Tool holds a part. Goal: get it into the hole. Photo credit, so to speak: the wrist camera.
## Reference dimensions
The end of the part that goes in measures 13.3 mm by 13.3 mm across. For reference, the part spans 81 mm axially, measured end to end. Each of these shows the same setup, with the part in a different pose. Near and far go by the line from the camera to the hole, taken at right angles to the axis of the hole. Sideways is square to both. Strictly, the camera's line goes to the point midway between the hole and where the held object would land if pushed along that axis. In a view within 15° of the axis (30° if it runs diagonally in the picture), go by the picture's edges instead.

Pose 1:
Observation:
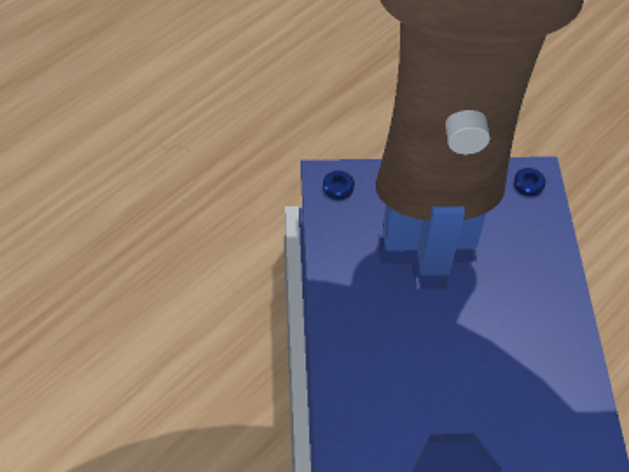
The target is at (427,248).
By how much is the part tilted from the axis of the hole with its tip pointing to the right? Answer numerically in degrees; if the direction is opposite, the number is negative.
0

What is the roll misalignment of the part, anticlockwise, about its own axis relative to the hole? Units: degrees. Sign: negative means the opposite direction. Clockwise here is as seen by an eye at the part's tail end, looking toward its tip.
0

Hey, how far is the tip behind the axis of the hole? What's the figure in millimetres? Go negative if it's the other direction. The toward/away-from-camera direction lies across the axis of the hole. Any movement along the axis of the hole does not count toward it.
0.0

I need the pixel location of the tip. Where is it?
(429,238)

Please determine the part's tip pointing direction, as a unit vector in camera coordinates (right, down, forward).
[-0.05, 0.59, 0.80]

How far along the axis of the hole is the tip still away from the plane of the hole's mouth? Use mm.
2.4 mm

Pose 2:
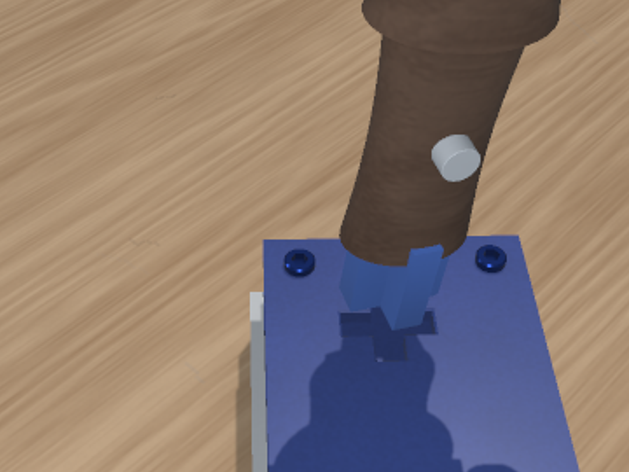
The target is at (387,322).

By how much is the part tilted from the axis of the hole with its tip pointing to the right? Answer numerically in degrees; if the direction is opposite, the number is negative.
-5

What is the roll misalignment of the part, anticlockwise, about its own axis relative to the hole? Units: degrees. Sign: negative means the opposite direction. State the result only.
16

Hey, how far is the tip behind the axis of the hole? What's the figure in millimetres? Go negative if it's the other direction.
-2.2

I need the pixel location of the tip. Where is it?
(388,293)

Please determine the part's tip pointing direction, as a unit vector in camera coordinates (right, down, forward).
[-0.13, 0.70, 0.70]

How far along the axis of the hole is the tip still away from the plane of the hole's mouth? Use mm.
8.9 mm

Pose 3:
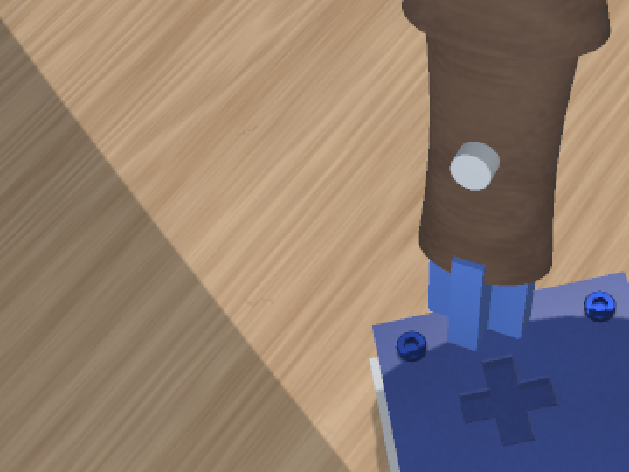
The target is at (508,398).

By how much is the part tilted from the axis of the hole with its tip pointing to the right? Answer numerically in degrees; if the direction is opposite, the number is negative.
-8

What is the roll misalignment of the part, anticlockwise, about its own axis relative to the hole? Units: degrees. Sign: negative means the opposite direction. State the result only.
-33

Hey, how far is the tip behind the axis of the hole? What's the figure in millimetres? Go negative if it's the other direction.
3.9

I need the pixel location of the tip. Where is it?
(478,314)

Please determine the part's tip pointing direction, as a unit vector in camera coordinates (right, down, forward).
[0.03, 0.74, 0.67]

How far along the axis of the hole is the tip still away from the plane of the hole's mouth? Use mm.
19.3 mm

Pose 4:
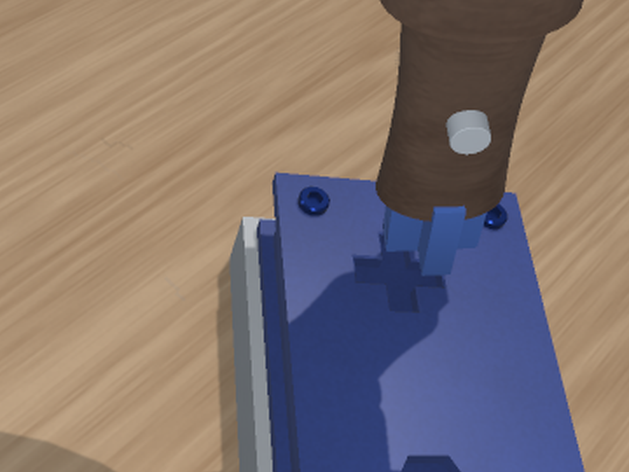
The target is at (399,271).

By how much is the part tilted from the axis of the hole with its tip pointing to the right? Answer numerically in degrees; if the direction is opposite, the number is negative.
10

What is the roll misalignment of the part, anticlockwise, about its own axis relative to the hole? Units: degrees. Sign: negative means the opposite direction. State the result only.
-1

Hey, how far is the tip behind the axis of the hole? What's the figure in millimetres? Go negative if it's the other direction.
1.7

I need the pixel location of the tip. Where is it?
(429,238)

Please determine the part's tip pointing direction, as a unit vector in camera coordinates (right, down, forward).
[-0.05, 0.59, 0.80]

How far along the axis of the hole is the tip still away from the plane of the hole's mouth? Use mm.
7.8 mm

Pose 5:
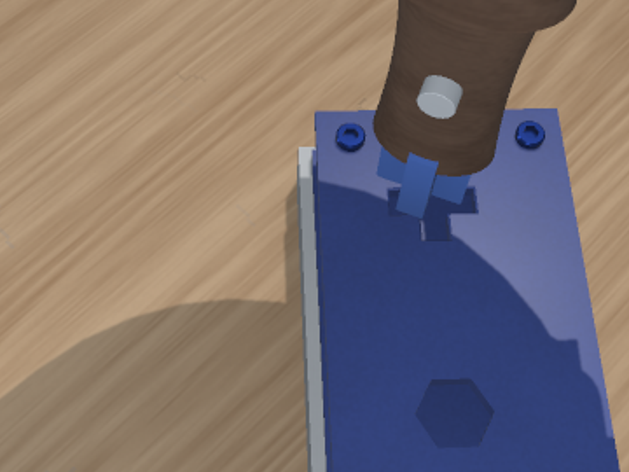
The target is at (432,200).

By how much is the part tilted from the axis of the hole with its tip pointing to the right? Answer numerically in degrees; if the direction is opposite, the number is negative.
0

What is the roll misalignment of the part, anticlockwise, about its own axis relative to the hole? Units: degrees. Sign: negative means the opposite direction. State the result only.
-23

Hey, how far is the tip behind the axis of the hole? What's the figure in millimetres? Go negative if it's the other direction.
-2.0

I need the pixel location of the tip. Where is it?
(422,179)

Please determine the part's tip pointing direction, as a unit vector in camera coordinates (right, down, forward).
[-0.06, 0.46, 0.89]

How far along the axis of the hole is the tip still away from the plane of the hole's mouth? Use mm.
8.8 mm

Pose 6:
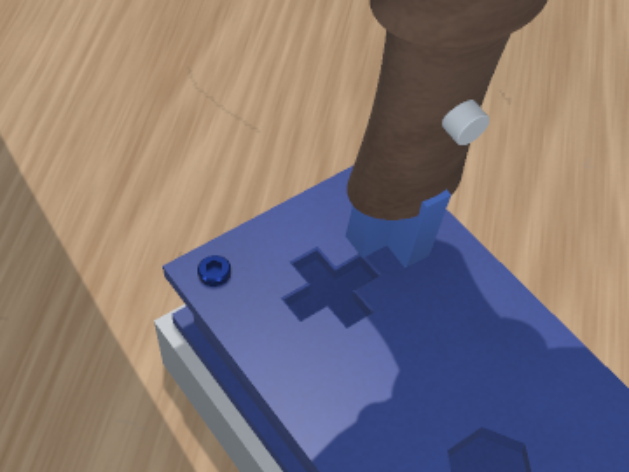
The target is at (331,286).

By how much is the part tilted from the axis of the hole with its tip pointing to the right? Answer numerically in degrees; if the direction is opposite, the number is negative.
-7

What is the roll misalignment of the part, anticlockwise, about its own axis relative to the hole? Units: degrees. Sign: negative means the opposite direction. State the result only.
-1

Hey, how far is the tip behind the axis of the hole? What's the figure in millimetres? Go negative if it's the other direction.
8.4

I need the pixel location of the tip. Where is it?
(390,230)

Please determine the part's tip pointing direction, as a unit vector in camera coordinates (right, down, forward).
[-0.12, 0.57, 0.81]

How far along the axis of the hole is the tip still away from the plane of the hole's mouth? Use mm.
2.9 mm

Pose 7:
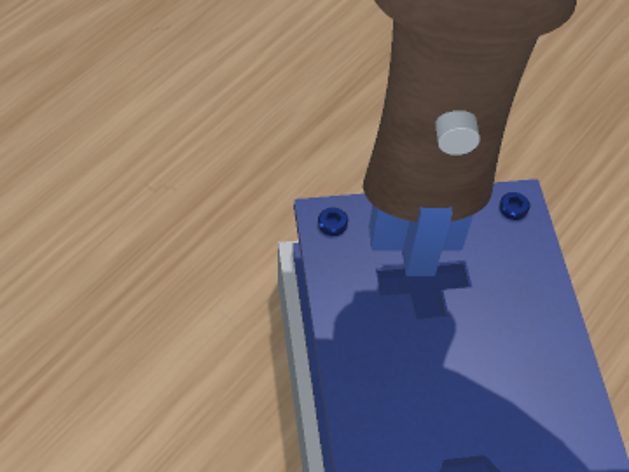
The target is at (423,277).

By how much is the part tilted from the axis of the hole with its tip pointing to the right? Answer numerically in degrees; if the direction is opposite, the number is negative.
-2

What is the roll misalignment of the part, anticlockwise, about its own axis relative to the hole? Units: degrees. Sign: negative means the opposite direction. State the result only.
-5

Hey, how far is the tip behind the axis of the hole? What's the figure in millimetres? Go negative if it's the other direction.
-0.9

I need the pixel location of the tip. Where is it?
(415,239)

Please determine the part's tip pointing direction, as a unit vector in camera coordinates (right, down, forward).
[-0.08, 0.59, 0.80]

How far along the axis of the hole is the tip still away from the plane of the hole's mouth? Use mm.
10.4 mm

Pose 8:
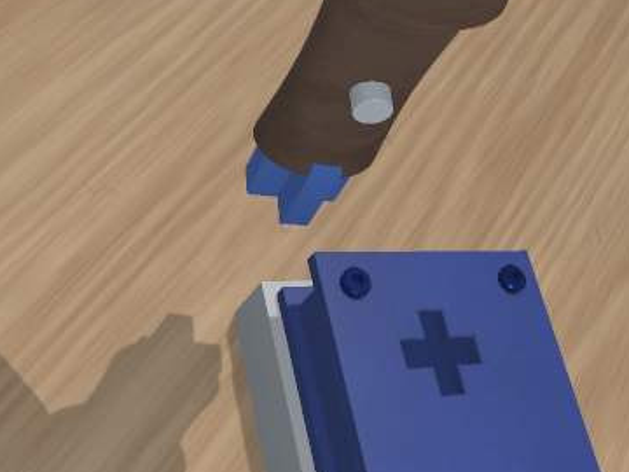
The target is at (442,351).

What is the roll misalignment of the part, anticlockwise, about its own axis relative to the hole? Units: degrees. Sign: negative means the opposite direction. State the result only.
-8

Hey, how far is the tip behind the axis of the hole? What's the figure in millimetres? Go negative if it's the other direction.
-5.0

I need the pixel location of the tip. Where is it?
(289,186)

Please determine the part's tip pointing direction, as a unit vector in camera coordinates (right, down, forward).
[-0.33, 0.48, 0.81]

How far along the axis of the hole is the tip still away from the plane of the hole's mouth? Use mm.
7.6 mm
